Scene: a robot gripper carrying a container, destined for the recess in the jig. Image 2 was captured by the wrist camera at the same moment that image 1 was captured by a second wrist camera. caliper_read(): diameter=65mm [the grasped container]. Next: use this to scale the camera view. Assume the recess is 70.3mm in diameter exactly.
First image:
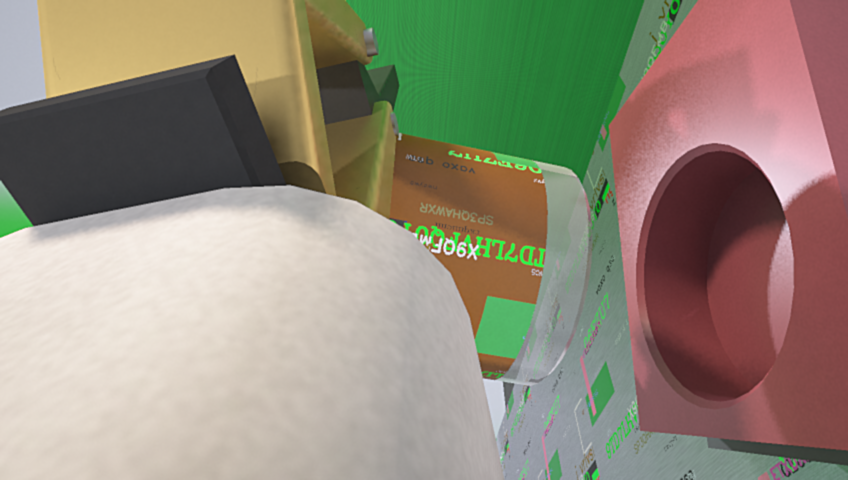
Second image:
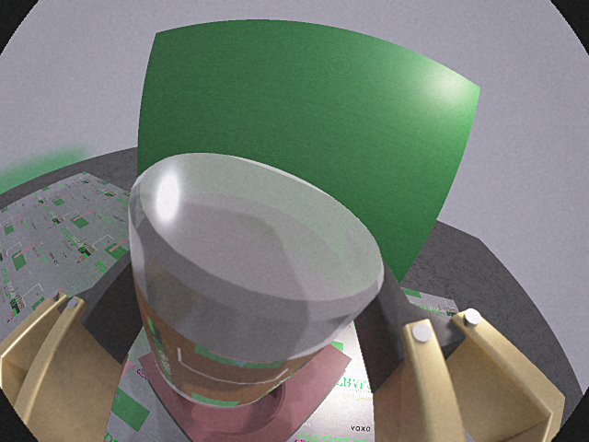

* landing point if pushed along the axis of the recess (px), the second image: [220, 374]
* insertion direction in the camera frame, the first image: [1.00, 0.04, 0.02]
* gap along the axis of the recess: 41.8 mm
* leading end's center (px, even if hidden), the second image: [217, 347]
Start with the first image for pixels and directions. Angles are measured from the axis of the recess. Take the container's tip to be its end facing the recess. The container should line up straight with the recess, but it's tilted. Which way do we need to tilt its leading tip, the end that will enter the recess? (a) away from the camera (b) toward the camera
b
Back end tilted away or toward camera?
toward
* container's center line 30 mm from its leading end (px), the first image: [447, 257]
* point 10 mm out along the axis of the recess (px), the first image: [660, 272]
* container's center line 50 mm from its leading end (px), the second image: [238, 285]
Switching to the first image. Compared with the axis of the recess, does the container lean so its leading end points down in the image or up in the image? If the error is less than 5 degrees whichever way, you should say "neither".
down
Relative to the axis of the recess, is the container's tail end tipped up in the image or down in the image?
up
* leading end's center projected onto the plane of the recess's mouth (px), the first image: [681, 281]
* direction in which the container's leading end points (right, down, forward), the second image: [-0.39, 0.82, 0.42]
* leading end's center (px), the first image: [544, 275]
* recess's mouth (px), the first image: [694, 273]
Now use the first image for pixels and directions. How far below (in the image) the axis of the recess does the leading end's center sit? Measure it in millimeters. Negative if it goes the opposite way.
2.5
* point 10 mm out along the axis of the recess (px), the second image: [228, 377]
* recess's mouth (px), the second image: [228, 381]
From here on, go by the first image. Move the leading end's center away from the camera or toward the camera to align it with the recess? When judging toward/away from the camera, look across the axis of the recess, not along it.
toward
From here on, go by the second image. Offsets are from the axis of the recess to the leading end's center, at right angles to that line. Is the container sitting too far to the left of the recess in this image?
Yes
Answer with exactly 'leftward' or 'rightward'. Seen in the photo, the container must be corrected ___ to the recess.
rightward
